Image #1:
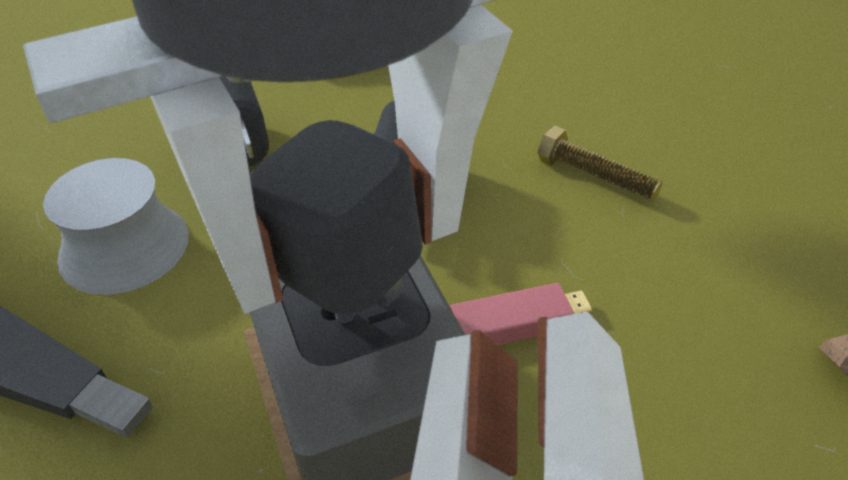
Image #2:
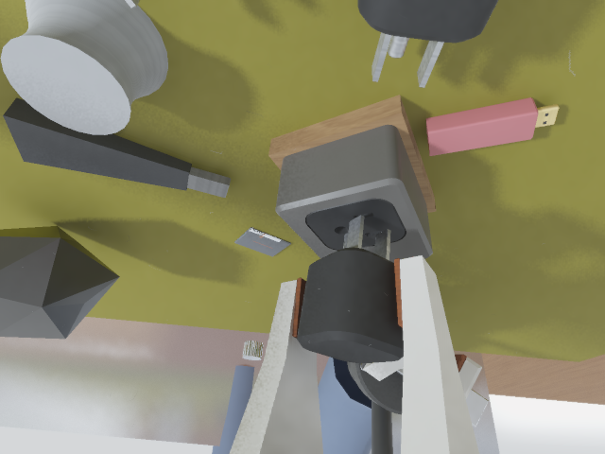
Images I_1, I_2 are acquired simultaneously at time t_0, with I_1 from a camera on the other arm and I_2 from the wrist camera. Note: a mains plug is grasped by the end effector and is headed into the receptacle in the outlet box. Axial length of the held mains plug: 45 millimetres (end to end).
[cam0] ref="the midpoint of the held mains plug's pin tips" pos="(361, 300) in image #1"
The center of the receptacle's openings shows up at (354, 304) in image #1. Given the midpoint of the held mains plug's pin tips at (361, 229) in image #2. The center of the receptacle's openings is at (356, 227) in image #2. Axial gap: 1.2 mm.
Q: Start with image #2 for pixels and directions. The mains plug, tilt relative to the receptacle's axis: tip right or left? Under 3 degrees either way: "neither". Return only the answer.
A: Right

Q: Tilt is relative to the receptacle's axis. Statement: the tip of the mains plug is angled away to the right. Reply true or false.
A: true

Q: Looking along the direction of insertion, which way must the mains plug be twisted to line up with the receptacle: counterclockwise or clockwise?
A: clockwise

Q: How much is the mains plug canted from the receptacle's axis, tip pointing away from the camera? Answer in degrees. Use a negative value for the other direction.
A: -2

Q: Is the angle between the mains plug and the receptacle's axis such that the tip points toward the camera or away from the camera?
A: Toward

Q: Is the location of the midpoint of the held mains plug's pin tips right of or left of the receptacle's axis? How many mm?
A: 1.8 mm right

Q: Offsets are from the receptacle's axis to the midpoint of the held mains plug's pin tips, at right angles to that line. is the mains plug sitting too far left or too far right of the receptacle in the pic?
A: too far right
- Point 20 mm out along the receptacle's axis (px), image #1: (347, 249)
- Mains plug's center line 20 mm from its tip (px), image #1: (347, 247)
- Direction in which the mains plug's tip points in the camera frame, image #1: [0.10, 0.67, 0.73]
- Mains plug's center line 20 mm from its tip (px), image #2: (356, 279)
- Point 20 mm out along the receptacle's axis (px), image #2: (356, 276)
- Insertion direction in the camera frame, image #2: [0.08, -0.84, 0.53]
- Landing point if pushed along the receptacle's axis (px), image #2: (360, 227)
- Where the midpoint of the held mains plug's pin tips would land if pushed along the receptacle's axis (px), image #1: (361, 303)
